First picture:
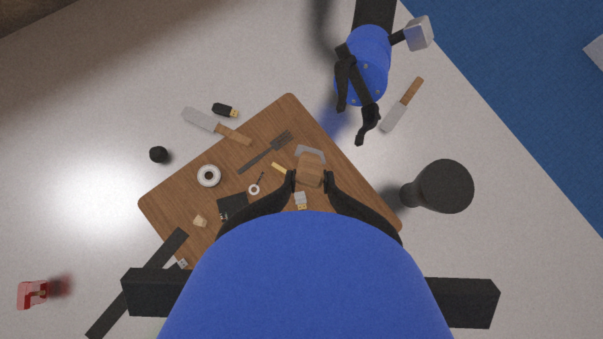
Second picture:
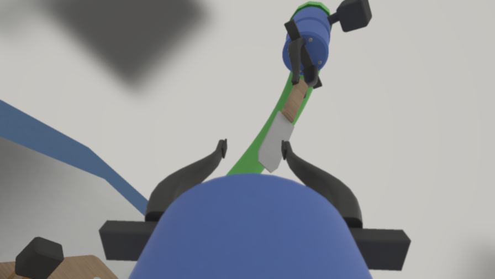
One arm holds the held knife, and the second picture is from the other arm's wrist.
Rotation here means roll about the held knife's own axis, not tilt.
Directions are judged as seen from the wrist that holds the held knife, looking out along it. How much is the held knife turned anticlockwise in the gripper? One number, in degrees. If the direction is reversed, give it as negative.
-15

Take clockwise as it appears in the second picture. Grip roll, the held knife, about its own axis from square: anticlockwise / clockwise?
Anticlockwise

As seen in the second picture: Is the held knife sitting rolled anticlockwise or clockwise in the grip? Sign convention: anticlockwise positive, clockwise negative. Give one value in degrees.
15

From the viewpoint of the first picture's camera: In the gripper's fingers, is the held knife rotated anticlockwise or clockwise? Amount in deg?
Clockwise, 15°
